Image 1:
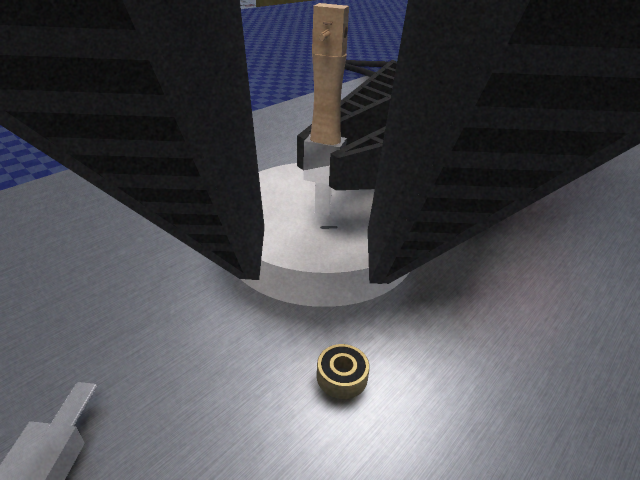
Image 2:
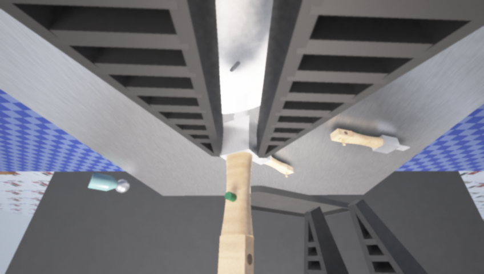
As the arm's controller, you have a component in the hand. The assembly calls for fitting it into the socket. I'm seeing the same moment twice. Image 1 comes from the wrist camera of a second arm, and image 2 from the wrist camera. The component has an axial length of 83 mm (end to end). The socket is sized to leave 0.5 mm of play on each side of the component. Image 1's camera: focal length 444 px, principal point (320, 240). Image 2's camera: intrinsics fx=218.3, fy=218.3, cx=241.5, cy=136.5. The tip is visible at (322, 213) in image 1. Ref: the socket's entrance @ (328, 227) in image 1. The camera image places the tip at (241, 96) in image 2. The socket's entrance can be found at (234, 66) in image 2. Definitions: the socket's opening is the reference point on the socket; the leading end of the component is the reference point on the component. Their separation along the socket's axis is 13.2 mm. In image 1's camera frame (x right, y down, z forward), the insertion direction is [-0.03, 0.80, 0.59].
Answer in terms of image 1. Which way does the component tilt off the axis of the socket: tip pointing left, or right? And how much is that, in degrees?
0 deg
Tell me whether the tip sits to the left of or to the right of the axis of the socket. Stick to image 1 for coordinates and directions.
Left
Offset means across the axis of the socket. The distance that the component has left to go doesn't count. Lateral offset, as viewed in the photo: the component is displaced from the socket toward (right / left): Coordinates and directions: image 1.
Left
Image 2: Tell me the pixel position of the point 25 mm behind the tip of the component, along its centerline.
(240, 137)
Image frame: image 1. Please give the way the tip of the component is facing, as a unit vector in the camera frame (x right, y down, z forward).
[-0.03, 0.80, 0.59]
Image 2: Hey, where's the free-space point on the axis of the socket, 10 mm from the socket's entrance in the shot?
(234, 80)
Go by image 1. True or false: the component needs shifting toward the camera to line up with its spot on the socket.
False
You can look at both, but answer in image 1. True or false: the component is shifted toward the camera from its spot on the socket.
True
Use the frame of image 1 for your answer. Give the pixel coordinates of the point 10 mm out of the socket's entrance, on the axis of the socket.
(329, 209)
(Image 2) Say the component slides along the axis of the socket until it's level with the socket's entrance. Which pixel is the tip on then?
(242, 78)
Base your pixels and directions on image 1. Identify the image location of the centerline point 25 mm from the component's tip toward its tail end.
(324, 162)
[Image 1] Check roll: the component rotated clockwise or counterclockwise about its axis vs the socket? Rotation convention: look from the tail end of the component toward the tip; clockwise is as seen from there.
Clockwise
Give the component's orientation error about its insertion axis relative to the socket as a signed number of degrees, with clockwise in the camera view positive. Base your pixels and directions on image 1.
24°
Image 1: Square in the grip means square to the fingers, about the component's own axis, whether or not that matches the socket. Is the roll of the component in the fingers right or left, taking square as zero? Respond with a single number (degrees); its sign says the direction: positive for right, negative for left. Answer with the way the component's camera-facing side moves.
32
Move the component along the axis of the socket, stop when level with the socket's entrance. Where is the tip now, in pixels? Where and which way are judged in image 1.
(321, 237)
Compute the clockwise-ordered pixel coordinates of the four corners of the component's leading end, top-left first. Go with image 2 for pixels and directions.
(235, 97), (246, 93), (247, 94), (236, 99)
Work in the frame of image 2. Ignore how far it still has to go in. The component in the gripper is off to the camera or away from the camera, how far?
Away from the camera, 8.1 mm.
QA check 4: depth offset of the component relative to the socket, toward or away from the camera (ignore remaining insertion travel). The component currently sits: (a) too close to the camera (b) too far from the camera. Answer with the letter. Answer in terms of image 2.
b
